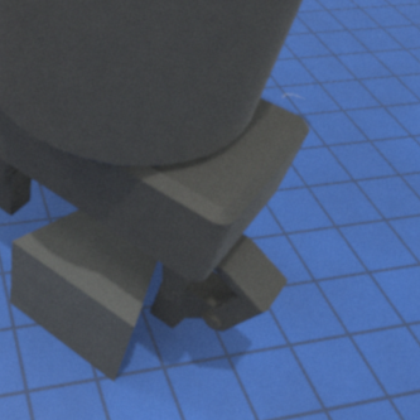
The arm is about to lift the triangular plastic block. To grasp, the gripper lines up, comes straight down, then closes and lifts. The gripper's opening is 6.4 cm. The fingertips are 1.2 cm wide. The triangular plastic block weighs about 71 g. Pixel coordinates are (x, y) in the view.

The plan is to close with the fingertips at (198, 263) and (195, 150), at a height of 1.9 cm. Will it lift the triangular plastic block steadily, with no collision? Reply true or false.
false
